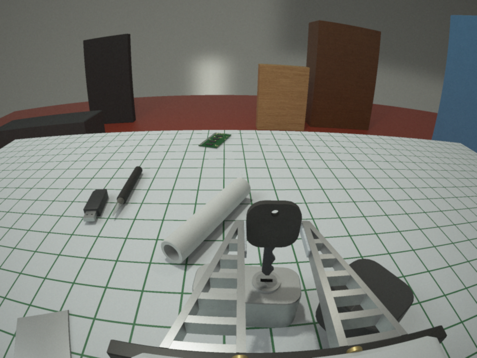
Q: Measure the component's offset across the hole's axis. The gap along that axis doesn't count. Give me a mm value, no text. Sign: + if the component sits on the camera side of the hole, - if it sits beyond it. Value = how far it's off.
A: -1.7
